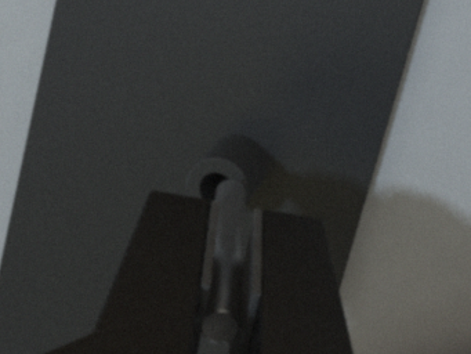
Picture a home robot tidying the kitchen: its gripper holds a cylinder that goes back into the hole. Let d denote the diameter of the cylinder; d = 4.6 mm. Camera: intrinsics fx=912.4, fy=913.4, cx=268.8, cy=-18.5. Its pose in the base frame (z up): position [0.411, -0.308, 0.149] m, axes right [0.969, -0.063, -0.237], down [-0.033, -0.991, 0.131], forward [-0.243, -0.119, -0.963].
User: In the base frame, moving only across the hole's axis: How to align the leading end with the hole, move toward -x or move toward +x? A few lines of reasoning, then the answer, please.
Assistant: Move to the right ≈ -3.7 mm, along [1.00, -0.07, 0.00]
Move toward the bottom of the picture ≈ 1.5 mm, along [-0.07, -1.00, 0.00]
x: -3.7 × 1.0 + 1.5 × -0.07 = -3.8 mm
=> -x

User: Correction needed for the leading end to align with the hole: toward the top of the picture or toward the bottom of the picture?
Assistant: Down

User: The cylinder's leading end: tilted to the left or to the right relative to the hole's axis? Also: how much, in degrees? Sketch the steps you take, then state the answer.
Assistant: Leading end at [231, 192]
30 mm back along its center line: [221, 311]
If it were straight, that would be at [163, 279]
The difference has a component of 55.5 px to the right
At about 7.86 px/mm, that's 55.5 / 7.86 = 7.1 mm
Its rear end leans asin(7.1 / 30) = 14° that way, so its leading end points to the left
=> Left, 14 degrees

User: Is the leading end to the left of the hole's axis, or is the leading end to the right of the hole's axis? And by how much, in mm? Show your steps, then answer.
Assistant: Leading end at [231, 192], hole at [216, 189]
Gap along the axis ≈ 4.3 mm
Pushed straight in, it lands at [238, 183]
Its miss has a component of 22.4 px to the right
Scale that way ≈ 6.08 px/mm
Offset = 22.4 / 6.08 = 3.7 mm
=> Right, 3.7 mm

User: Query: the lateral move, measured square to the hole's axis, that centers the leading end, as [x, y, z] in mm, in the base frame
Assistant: [-3.8, -1.2, 0.0]

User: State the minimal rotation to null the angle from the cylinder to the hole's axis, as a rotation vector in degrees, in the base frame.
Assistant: [-8, -13, 0]

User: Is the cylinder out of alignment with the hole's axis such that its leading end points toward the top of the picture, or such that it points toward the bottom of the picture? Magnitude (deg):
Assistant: Up, 7 degrees

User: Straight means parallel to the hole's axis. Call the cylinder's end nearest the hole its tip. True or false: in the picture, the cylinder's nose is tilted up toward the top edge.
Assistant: True

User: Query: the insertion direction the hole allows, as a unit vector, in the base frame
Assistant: [0.00, 0.00, -1.00]
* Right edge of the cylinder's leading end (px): [246, 192]
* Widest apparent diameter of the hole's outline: 36 px
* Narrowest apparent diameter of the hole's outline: 33 px
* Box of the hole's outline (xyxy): [199, 172, 233, 207]
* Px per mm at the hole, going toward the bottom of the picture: 6.0
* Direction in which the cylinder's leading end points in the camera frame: [0.00, -0.26, 0.97]
